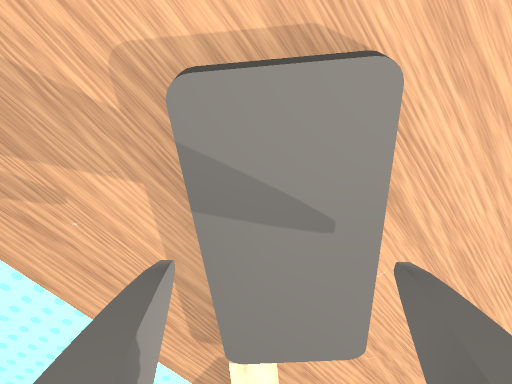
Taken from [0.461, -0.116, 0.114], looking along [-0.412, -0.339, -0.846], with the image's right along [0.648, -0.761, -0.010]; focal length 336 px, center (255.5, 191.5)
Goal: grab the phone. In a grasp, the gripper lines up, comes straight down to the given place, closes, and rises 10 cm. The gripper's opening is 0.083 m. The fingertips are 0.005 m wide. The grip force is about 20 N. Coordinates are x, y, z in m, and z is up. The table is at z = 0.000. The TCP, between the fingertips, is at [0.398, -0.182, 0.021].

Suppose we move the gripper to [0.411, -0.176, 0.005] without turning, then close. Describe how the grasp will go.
It's held firmly, and lifts cleanly.

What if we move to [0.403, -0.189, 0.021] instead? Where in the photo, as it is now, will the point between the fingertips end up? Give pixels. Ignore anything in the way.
[305, 267]

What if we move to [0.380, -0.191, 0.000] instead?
[269, 263]
